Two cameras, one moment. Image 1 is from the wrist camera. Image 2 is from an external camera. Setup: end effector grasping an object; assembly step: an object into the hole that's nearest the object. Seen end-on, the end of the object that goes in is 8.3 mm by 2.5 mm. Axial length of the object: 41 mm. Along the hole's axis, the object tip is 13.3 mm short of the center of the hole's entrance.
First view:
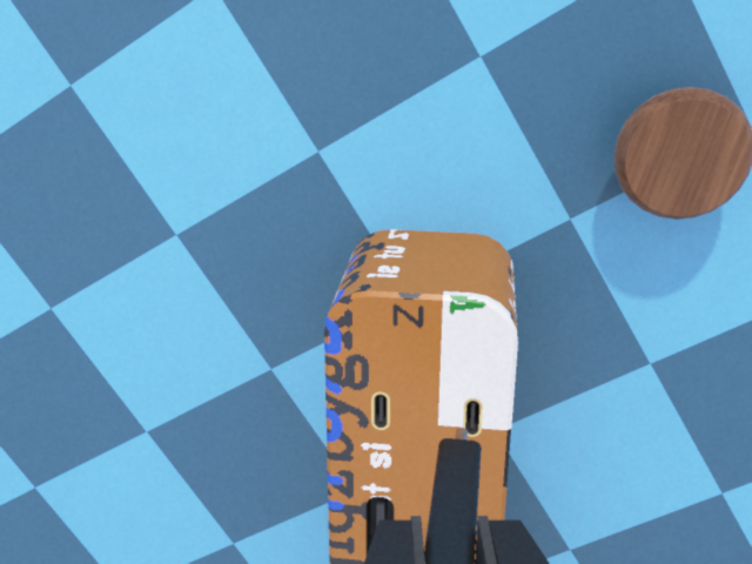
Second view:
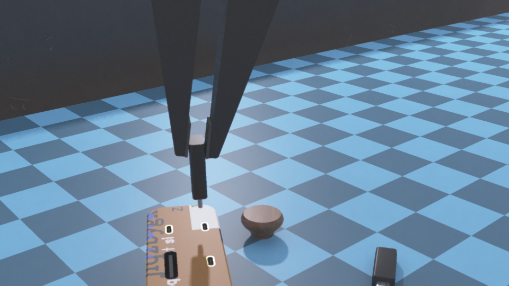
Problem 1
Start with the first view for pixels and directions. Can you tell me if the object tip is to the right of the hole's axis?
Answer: No
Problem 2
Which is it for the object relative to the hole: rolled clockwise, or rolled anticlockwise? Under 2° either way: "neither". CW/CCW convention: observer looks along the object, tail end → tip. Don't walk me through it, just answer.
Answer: neither
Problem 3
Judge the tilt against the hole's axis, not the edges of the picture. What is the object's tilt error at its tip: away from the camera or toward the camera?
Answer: The tip is off by 3° toward the camera.
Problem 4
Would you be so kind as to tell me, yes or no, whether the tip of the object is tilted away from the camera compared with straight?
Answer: No
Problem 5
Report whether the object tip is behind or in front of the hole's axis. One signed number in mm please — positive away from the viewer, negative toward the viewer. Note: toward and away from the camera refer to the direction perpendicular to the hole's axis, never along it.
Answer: -2.0
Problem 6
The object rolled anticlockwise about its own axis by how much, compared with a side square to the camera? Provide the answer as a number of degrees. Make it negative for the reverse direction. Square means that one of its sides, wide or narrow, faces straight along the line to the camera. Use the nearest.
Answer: +2
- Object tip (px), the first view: (461, 443)
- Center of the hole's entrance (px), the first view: (472, 417)
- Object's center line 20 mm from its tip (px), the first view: (454, 509)
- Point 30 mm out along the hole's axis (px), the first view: (469, 503)
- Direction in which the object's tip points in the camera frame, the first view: [0.16, -0.44, 0.89]
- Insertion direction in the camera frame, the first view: [0.13, -0.39, 0.91]
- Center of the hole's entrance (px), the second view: (204, 226)
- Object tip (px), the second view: (200, 204)
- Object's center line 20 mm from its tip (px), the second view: (198, 173)
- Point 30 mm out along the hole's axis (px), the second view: (203, 179)
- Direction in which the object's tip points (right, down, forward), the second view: [0.02, 0.91, 0.42]
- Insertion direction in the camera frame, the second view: [0.00, 0.93, 0.37]
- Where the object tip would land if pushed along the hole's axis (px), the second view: (200, 225)
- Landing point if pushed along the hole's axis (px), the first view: (463, 409)
